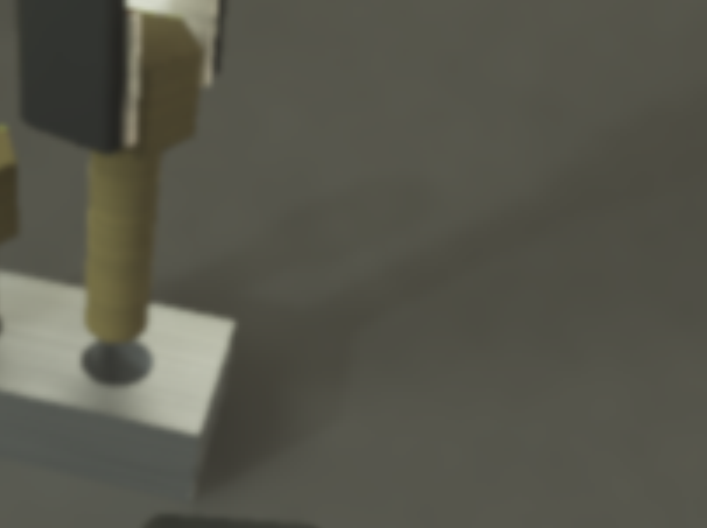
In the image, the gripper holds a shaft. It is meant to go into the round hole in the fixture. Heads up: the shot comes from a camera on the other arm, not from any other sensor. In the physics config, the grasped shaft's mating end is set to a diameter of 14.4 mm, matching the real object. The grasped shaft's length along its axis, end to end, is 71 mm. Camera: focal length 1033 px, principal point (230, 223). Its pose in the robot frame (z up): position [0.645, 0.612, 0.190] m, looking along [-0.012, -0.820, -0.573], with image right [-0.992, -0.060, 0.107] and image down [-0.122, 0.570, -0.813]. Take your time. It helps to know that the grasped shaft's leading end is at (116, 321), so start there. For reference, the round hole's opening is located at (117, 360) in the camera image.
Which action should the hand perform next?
It's lined up and straight, so guide it straight in.
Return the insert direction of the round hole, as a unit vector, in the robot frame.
[0.00, 0.00, -1.00]
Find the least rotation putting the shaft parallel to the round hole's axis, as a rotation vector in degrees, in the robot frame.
[0, 0, 0]
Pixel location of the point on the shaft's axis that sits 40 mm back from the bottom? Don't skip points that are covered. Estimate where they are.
(125, 172)
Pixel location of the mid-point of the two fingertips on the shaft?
(125, 97)
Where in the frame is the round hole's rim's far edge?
(118, 336)
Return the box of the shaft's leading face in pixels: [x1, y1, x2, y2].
[84, 301, 147, 343]
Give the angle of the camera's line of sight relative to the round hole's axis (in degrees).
47°
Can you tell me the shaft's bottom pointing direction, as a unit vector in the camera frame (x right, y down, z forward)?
[-0.11, 0.81, 0.57]
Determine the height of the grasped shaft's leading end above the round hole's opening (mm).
12.4 mm
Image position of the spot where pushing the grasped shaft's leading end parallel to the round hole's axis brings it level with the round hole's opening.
(114, 362)
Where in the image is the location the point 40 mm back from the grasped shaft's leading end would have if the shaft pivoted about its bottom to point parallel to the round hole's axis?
(125, 173)
